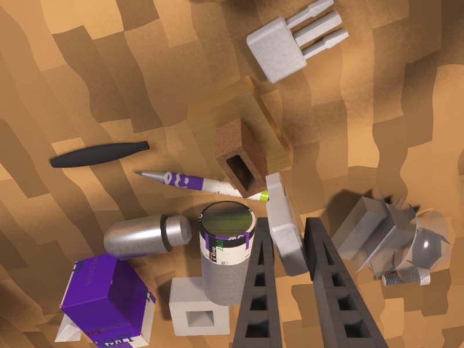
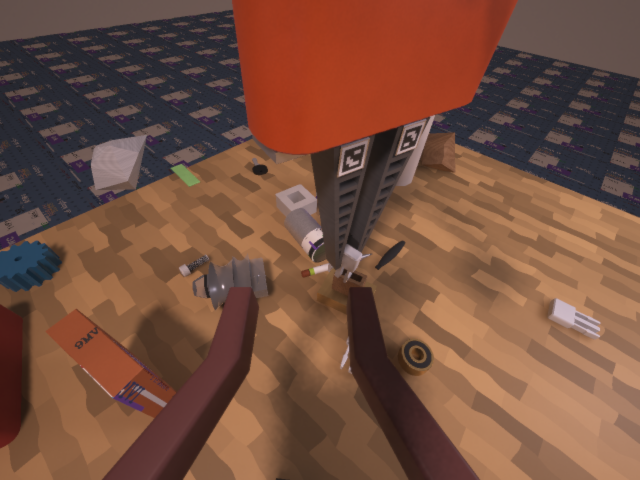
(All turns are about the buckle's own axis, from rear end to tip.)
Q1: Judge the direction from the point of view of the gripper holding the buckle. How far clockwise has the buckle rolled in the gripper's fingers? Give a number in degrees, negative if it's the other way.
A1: -20
